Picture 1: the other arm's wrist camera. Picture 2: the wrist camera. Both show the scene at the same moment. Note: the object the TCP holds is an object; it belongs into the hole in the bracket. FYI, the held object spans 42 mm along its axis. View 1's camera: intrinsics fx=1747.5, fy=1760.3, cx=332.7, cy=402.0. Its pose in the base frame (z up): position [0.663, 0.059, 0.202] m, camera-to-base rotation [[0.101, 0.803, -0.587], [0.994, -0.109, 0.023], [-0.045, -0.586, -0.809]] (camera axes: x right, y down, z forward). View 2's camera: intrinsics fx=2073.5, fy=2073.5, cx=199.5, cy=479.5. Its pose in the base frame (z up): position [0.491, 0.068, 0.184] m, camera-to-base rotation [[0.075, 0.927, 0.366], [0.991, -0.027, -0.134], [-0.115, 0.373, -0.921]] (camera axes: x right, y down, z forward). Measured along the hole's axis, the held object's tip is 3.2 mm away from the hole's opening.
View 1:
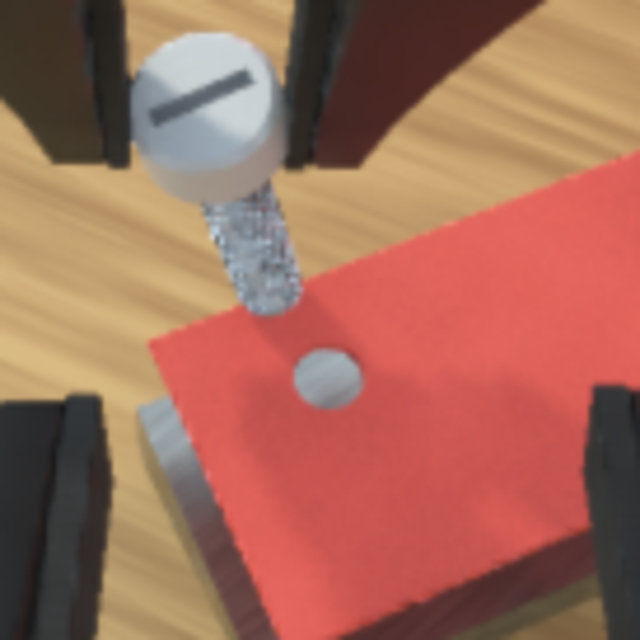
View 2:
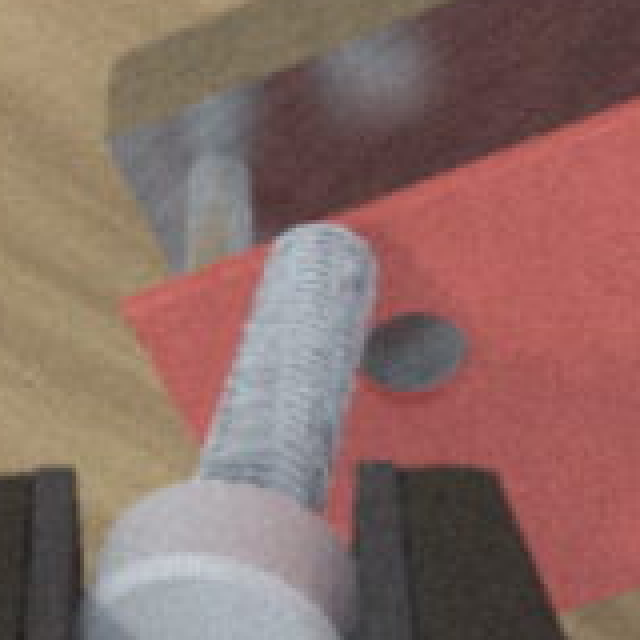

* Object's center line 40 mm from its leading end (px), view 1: [205, 110]

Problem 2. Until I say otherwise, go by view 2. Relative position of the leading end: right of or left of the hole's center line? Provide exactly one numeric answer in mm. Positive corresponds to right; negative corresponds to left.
-6
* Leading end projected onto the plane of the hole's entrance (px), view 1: [269, 298]

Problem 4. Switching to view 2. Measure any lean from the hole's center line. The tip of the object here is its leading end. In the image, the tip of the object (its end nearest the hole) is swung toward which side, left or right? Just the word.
right

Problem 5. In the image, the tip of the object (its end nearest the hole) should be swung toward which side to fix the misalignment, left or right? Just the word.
left
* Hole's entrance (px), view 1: [328, 375]
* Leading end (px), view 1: [270, 287]
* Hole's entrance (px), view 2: [413, 360]
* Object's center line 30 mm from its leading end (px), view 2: [247, 533]
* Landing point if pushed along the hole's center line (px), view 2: [321, 246]

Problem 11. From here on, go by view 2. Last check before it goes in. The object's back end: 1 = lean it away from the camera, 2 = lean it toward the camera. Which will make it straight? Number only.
1
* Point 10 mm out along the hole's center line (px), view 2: [425, 440]
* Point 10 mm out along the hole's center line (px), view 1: [335, 342]

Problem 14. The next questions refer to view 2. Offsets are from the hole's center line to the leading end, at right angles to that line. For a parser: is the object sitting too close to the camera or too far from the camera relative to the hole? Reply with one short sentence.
It is too close to the camera.
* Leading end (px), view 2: [323, 270]
